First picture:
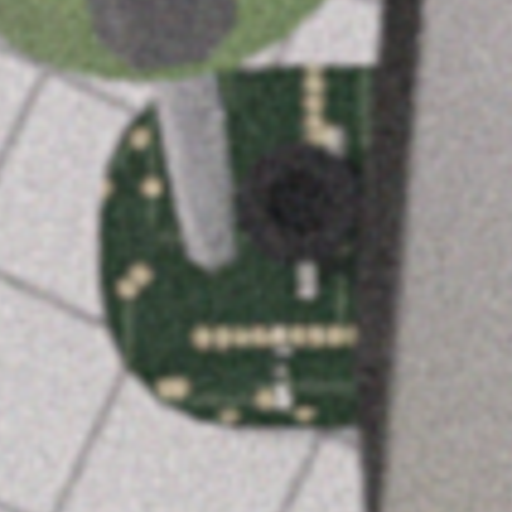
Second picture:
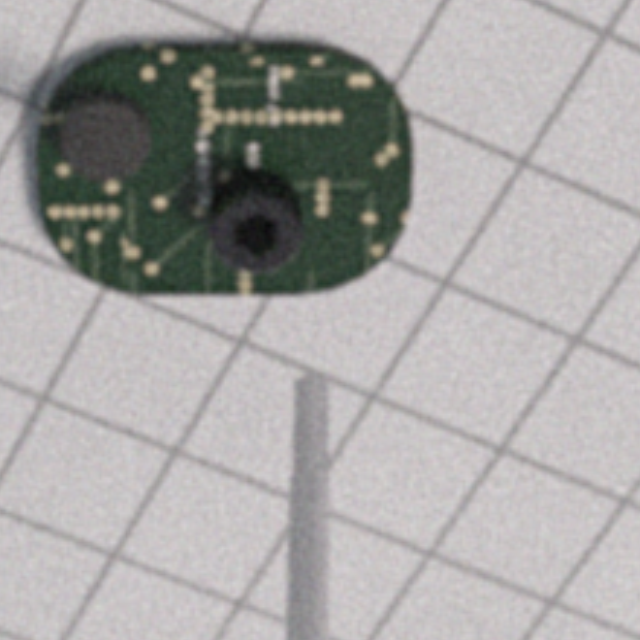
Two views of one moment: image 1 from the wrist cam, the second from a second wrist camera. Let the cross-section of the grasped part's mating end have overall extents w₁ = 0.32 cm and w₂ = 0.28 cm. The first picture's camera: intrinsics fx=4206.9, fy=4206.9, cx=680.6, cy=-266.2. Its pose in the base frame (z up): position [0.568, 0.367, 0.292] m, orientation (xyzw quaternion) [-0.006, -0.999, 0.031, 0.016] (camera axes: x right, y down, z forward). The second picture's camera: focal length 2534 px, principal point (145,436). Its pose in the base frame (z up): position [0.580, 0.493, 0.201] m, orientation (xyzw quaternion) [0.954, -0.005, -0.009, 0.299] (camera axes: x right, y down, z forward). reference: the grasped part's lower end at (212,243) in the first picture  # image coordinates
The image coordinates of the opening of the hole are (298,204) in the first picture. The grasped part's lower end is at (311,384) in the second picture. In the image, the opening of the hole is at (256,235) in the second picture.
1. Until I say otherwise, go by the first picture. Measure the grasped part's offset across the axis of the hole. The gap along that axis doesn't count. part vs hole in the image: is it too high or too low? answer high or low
low
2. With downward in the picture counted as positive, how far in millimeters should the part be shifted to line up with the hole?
-1.1 mm
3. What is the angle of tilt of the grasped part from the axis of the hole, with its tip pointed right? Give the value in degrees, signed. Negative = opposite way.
-3
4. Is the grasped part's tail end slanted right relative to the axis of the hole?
yes
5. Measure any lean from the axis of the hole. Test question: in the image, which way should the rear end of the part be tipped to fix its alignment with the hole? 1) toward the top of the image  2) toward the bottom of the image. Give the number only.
2
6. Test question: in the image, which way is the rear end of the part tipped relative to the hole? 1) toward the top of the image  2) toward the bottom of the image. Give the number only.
1
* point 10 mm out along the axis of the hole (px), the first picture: (289,212)
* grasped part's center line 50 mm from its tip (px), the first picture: (180,55)
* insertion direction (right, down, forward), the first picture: [-0.03, 0.06, 1.00]
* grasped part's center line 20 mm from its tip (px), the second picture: (307,582)
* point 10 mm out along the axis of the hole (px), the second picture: (259,295)
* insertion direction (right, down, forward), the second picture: [0.01, -0.57, 0.82]
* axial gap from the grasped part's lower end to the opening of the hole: 25.4 mm
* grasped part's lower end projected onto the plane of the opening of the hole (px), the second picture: (300,224)
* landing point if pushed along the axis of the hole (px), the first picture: (242,221)
